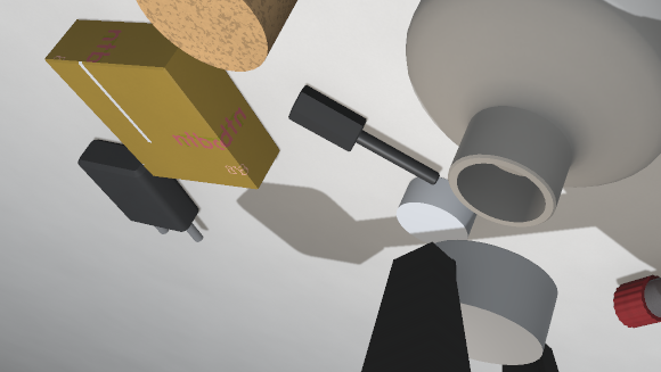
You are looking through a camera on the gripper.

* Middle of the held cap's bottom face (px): [488, 277]
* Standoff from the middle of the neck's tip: 20.9 mm
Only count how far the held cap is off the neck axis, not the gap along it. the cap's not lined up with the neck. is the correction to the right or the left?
to the left
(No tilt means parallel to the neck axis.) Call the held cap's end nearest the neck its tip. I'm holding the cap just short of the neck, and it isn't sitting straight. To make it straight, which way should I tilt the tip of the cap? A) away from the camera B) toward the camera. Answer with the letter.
A
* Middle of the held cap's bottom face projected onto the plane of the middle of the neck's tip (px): [519, 191]
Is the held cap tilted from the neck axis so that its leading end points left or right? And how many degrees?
Left, 2.6°
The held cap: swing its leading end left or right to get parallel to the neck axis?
Right
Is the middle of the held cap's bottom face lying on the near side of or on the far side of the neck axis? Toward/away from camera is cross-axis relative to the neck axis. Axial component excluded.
Near side
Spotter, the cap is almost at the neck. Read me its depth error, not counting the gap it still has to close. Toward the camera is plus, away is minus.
+3.3 mm
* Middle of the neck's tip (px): [500, 194]
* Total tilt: 3.5°
